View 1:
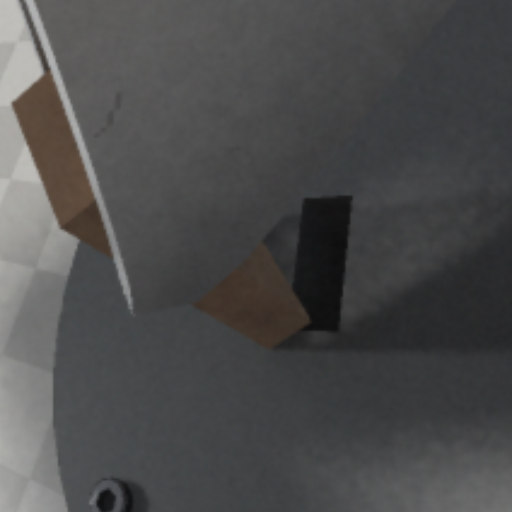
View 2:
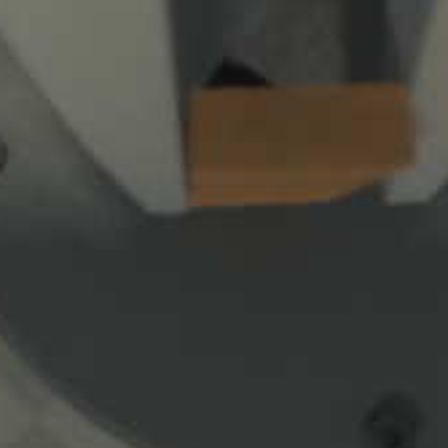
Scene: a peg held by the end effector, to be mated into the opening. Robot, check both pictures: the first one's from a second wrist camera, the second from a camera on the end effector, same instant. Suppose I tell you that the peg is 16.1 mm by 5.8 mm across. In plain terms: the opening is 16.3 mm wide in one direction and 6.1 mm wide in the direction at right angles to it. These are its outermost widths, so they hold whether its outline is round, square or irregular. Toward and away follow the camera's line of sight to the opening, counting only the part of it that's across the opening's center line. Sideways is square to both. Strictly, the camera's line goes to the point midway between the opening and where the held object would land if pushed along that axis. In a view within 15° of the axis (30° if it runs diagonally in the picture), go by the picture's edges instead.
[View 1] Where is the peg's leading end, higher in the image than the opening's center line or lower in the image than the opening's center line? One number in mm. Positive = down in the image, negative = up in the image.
6.2

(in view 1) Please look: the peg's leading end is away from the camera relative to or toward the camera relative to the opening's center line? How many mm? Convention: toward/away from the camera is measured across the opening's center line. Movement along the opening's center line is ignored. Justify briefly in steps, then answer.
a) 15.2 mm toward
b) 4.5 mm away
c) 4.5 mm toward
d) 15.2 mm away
Tip at (258, 280), opening at (320, 261)
Gap along the axis ≈ 0.5 mm
Pushed straight in, it lands at (260, 281)
Its miss has a component of 33.5 px away from the camera
Scale that way ≈ 7.47 px/mm
Offset = 33.5 / 7.47 = 4.5 mm
Final answer: b

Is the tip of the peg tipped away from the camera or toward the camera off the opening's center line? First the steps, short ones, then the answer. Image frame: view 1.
If it were straight, the peg would be seen about 34° from end-on
It's seen about 32° from end-on
Its tail end leans 34 - 32 = 2° toward the camera, so its tip points away from the camera
Final answer: away

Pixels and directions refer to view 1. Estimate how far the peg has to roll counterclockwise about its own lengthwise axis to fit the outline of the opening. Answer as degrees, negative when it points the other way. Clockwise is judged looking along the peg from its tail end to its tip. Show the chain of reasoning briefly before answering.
Across its tip, its midline runs from (238, 294) to (278, 266)
Matched to the opening, that would run from (236, 280) to (281, 280)
So it's rolled about 36° counterclockwise
Final answer: -36

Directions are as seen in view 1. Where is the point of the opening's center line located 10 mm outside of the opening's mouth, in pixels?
(280, 227)

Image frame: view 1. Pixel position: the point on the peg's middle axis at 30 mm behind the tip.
(114, 179)

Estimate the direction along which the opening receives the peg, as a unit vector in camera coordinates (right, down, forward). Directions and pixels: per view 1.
[0.62, 0.43, 0.66]

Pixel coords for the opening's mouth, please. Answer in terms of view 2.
(271, 113)

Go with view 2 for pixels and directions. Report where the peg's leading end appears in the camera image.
(254, 177)

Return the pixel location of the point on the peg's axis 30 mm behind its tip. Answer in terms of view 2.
(288, 142)

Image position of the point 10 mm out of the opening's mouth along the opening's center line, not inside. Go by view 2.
(278, 98)

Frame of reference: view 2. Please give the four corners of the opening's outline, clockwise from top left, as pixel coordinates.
(227, 52), (346, 131), (316, 176), (197, 95)

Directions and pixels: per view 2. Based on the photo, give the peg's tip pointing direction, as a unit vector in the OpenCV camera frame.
[-0.06, 0.14, 0.99]

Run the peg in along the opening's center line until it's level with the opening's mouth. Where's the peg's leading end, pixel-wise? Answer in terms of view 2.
(253, 178)

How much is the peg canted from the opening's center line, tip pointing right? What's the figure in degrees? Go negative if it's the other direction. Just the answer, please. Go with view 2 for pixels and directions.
-2

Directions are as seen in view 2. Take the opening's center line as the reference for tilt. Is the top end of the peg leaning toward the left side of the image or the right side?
Right side
